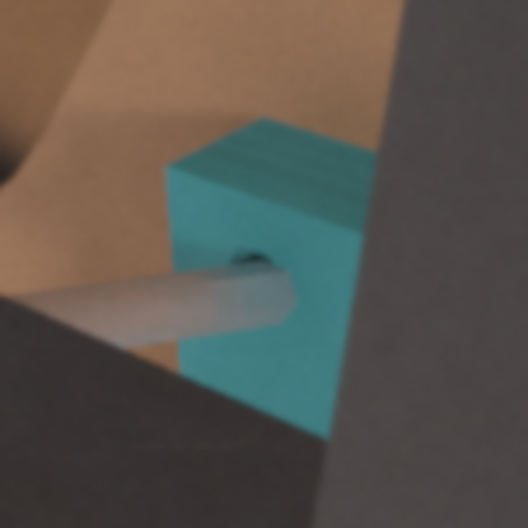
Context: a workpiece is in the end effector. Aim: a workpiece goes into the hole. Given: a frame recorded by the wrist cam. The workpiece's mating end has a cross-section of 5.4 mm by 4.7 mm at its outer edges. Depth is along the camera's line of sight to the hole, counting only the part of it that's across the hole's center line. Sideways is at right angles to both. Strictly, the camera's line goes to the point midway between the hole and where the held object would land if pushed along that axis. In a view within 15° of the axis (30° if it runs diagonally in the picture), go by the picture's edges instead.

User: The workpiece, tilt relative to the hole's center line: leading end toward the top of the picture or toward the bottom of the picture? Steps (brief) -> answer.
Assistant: Leading end at (274, 291)
20 mm back along its center line: (101, 316)
If it were straight, that would be at (102, 384)
The difference has a component of 59.9 px toward the top of the picture
At about 12.83 px/mm, that's 59.9 / 12.83 = 4.7 mm
Its rear end leans asin(4.7 / 20) = 14° that way, so its leading end points toward the bottom of the picture
Final answer: down

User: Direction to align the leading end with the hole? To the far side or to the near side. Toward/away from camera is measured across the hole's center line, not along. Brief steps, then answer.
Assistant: Leading end at (274, 291), hole at (255, 279)
Gap along the axis ≈ 0.8 mm
Pushed straight in, it lands at (280, 288)
Its miss has a component of 15.7 px to the near side
Scale that way ≈ 8.05 px/mm
Offset = 15.7 / 8.05 = 2.0 mm
Final answer: far side

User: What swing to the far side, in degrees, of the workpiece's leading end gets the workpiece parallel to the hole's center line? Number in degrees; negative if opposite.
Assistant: -10

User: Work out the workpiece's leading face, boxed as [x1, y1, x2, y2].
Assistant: [249, 261, 299, 322]

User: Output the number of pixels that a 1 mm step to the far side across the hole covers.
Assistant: 8.0

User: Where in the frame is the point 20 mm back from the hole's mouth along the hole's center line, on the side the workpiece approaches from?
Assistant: (85, 369)

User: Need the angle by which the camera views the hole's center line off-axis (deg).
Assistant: 49

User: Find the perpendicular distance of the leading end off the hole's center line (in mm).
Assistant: 2.5
